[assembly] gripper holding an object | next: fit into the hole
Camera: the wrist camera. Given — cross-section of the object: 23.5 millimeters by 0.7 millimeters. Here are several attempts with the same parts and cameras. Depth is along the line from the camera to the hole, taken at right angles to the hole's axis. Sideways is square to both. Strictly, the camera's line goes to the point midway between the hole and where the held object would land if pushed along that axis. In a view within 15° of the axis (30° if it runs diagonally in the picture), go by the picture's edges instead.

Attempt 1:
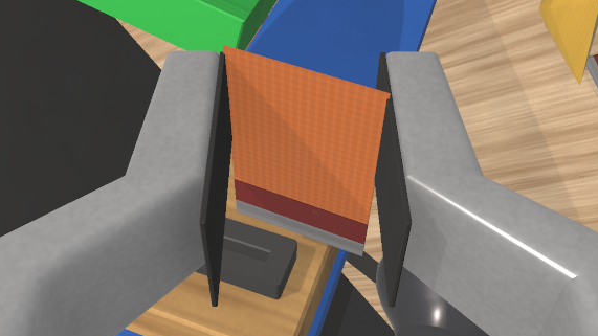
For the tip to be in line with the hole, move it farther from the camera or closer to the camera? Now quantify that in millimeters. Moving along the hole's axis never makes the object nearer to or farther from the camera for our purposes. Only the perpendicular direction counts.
8 mm farther

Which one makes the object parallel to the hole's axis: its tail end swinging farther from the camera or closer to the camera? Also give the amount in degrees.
4° farther

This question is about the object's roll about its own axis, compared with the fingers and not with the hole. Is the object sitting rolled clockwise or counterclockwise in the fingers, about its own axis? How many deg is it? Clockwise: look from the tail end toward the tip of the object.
22° clockwise

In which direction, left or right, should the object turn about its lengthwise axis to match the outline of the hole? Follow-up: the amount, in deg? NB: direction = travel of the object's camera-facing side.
1° right

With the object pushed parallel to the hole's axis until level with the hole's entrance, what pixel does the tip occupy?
[298, 263]

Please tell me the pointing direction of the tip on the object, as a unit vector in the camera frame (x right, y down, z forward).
[-0.01, 0.70, 0.72]

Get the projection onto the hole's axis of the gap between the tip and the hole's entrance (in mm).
10

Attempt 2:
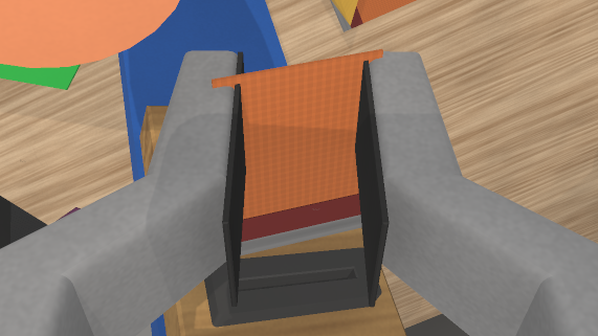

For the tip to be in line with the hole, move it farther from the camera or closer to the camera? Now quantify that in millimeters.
3 mm farther

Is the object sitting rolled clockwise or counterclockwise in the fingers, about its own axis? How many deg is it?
15° counterclockwise

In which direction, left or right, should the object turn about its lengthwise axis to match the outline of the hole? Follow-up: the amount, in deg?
0°

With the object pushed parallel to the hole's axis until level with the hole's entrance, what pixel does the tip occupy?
[273, 281]

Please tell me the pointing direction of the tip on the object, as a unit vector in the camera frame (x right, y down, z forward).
[0.00, 0.74, 0.67]

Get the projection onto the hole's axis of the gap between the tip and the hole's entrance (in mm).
15

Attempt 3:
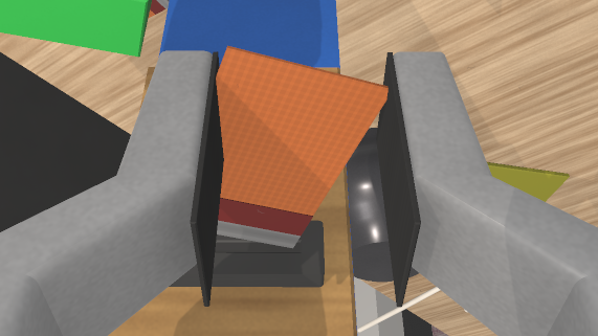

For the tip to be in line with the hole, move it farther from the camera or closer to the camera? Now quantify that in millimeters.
0 mm

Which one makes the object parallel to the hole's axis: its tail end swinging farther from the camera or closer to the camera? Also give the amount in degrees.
1° closer

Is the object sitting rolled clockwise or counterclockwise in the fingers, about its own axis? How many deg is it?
1° counterclockwise

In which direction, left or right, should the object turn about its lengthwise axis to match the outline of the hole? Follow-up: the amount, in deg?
0°

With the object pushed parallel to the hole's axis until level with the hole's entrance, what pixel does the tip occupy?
[230, 247]

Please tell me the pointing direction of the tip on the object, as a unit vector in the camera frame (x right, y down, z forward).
[-0.33, 0.70, 0.63]

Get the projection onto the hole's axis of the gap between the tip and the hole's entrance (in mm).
5

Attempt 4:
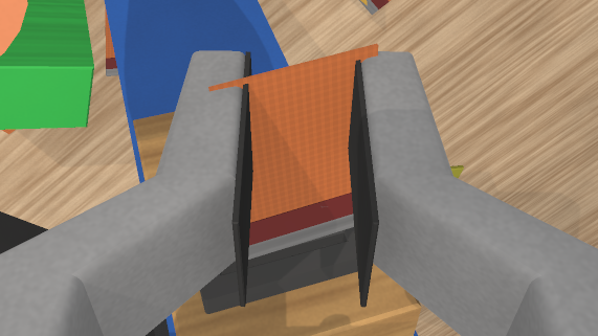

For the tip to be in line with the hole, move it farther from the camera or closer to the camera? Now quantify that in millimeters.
4 mm farther

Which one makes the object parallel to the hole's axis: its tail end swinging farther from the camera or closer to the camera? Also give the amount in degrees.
1° farther

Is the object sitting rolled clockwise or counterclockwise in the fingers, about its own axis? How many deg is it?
18° counterclockwise

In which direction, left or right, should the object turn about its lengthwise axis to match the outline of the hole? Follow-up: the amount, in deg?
0°

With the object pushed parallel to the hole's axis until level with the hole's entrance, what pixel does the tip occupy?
[306, 271]

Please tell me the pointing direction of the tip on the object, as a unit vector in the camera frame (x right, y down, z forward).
[0.06, 0.73, 0.68]

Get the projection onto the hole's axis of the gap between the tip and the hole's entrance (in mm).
10

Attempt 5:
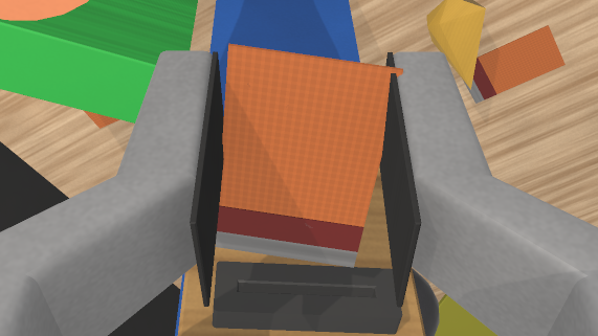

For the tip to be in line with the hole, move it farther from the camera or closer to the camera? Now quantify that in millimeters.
2 mm farther

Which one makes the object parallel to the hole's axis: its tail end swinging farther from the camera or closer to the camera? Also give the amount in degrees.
1° closer

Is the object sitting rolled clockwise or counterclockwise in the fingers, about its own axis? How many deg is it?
6° clockwise

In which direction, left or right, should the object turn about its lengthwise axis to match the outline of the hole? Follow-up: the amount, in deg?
7° right

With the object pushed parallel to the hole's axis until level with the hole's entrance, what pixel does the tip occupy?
[278, 292]

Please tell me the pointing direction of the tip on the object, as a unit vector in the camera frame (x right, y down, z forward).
[-0.11, 0.81, 0.58]

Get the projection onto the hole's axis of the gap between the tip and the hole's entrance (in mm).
10

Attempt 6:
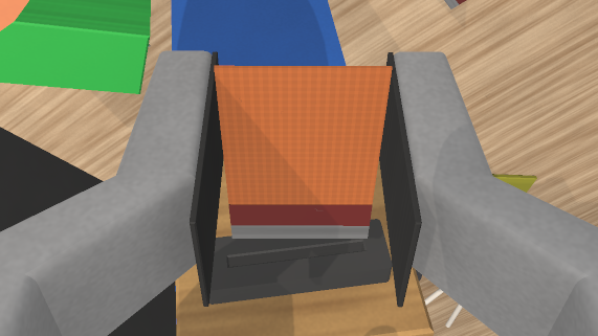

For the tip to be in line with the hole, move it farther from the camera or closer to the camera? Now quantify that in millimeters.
0 mm

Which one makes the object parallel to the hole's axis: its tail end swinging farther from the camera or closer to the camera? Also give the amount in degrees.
0°

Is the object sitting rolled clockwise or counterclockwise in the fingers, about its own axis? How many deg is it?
0°

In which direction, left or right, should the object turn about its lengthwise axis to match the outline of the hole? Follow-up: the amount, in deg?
8° right

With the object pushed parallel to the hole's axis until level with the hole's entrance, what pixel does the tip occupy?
[299, 254]

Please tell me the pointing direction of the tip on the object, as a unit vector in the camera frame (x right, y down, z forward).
[0.00, 0.72, 0.69]

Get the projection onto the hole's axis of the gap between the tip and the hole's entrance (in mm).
6

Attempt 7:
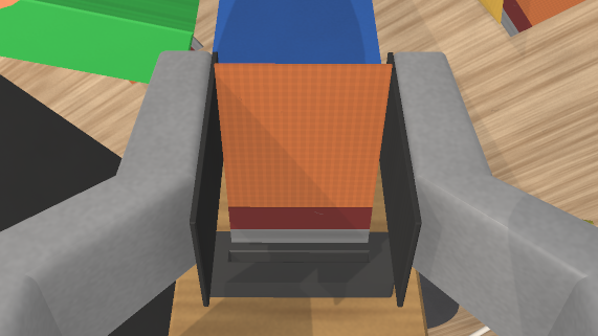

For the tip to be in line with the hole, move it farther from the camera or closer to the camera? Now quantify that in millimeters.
0 mm

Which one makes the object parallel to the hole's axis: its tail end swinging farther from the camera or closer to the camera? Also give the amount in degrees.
0°

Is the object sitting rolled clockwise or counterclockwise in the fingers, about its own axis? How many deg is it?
0°

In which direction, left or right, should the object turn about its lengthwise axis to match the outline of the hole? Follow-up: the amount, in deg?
0°

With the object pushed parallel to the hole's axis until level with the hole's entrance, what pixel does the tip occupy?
[299, 256]

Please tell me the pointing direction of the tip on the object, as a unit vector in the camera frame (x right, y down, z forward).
[0.00, 0.74, 0.67]

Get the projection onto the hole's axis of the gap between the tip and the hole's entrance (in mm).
5

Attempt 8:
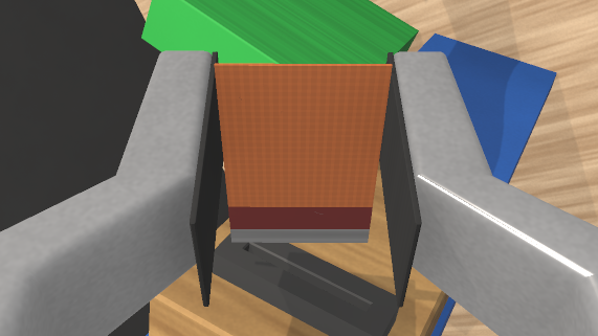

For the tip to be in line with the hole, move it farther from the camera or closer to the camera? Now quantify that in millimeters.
0 mm

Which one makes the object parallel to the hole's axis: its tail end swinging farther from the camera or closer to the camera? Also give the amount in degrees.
14° farther

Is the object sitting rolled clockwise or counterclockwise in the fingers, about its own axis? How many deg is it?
0°

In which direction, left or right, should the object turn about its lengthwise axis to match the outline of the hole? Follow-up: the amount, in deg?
30° left

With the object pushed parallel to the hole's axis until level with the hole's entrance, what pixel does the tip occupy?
[294, 271]

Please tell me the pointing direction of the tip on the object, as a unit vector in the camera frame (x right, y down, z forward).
[0.00, 0.74, 0.67]

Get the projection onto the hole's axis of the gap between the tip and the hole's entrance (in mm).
7
